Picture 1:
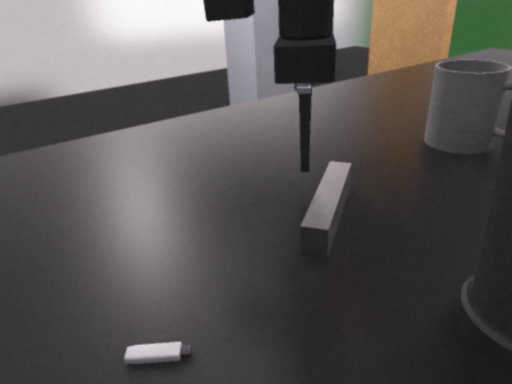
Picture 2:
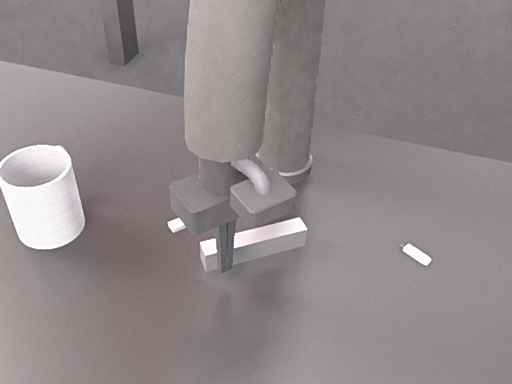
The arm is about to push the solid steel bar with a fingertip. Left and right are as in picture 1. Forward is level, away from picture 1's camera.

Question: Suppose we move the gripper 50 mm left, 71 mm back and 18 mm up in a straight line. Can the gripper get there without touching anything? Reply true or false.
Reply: true
